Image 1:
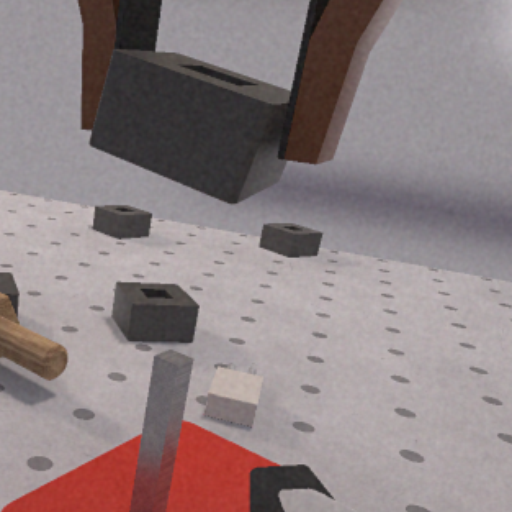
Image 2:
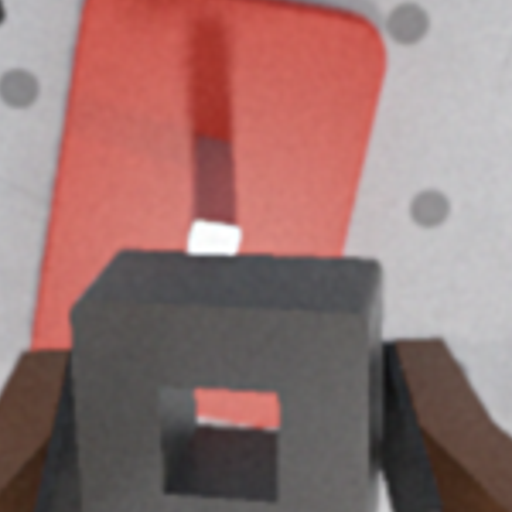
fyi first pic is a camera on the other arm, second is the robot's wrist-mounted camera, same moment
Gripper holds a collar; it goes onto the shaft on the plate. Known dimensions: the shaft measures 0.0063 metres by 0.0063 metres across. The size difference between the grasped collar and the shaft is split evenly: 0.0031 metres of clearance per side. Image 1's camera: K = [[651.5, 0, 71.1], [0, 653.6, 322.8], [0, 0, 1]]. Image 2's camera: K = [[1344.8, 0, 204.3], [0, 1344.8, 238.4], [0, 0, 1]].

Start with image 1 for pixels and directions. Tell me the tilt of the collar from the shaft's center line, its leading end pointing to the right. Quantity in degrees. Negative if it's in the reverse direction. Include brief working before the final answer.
Leading end at (187, 164)
10 mm back along its center line: (204, 115)
If it were straight, that would be at (196, 113)
The difference has a component of 8.8 px to the right
At about 5.13 px/mm, that's 8.8 / 5.13 = 1.7 mm
Its rear end leans asin(1.7 / 10) = 10° that way, so its leading end points to the left
Answer: -10
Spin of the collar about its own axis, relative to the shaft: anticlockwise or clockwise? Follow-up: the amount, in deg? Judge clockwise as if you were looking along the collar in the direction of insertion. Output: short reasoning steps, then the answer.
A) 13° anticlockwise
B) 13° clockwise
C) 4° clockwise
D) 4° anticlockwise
Across its leading end, its midline runs from (122, 138) to (259, 193)
Matched to the shaft, that would run from (130, 137) to (252, 195)
So it's rolled about 13° anticlockwise
Answer: A
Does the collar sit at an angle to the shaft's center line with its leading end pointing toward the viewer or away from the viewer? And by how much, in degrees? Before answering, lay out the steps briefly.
If it were straight, the collar would be seen about 84° from end-on
It's seen about 77° from end-on
Its rear end leans 84 - 77 = 7° toward the viewer, so its leading end points away from the viewer
Answer: away, 7°
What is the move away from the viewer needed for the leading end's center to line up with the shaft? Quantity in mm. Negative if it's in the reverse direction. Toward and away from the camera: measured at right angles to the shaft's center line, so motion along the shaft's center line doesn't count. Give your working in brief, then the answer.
Image 1: leading end at (187, 164), shaft at (174, 357)
Image 2: leading end at (248, 377), shaft at (212, 246)
Let g be the gap along the axis, d the offset away from image 1's camera, and s the offset to the right in image 1
s ≈ -3.8 mm
In image 1 it looks 38.9 mm out along the axis: 0.92 g + 0.38 d + 0.01 s = 38.9
In image 2 it looks 15.5 mm out along the axis: 0.37 g + 0.87 d + 0.33 s = 15.5
Solving: g = 41.7 mm, d = 1.5 mm
Answer: -1.5
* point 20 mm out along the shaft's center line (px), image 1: (188, 270)
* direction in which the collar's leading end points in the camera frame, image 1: [-0.24, 0.84, 0.48]
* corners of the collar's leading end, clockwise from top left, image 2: (113, 246), (384, 256), (381, 506), (126, 487)
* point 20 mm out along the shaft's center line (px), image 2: (213, 301)
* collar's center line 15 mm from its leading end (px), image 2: (223, 434)
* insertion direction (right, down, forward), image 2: [0.01, -0.36, 0.93]
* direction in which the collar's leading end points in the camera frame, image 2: [0.21, -0.31, 0.93]
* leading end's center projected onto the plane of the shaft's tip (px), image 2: (241, 248)
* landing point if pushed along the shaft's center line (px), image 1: (157, 351)
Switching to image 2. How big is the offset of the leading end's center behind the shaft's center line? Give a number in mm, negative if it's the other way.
0.5
